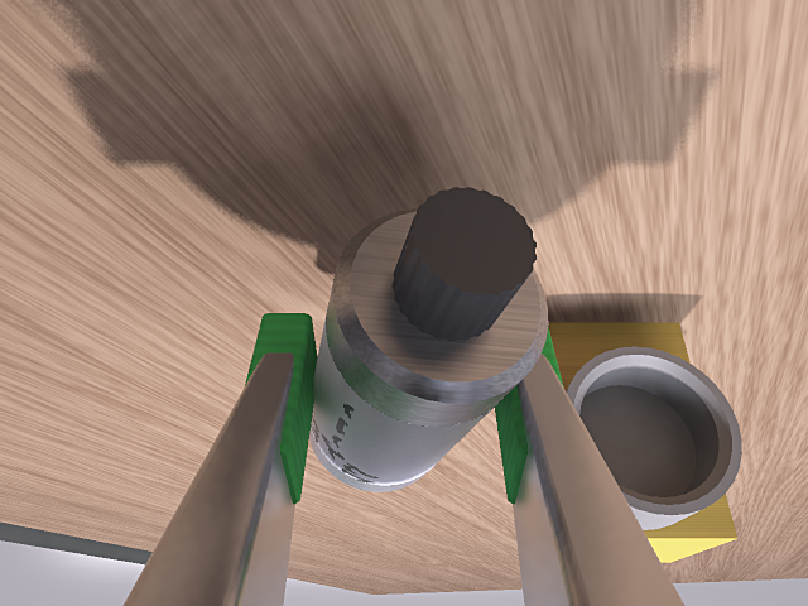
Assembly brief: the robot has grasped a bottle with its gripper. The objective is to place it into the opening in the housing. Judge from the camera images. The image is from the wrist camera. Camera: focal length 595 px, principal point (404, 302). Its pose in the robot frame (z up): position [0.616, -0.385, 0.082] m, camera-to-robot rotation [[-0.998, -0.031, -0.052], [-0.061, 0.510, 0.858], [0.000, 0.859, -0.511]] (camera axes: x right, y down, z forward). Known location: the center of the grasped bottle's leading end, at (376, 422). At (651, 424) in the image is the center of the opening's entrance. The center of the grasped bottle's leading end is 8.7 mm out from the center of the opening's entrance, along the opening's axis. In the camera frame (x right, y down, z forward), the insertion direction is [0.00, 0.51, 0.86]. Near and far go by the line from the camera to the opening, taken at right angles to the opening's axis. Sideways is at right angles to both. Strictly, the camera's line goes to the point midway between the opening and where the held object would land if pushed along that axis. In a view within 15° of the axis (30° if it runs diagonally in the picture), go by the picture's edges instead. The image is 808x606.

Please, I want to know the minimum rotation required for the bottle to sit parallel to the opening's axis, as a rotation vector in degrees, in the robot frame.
[2, 0, 12]

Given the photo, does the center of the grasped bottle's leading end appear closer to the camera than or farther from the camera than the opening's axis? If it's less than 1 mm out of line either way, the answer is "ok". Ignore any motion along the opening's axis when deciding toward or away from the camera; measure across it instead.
closer

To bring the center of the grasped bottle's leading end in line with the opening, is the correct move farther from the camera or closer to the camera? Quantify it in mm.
farther, 33 mm

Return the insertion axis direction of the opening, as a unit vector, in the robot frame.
[-0.06, 1.00, 0.00]

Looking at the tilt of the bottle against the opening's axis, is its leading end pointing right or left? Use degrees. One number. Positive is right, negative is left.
-11.0

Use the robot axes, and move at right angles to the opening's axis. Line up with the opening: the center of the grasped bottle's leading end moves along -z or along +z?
-z

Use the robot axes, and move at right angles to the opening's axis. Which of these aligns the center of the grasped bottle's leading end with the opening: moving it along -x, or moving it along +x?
-x

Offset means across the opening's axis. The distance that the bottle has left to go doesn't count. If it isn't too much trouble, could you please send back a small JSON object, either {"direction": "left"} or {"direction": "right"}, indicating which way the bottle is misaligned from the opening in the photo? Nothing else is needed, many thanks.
{"direction": "left"}

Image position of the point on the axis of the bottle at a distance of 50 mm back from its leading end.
(433, 316)

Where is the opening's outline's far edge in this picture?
(672, 369)

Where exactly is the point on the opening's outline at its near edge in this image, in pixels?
(628, 485)

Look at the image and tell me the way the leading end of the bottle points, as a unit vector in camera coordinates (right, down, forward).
[-0.20, 0.48, 0.86]

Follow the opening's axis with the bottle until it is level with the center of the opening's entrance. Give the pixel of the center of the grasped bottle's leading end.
(377, 435)
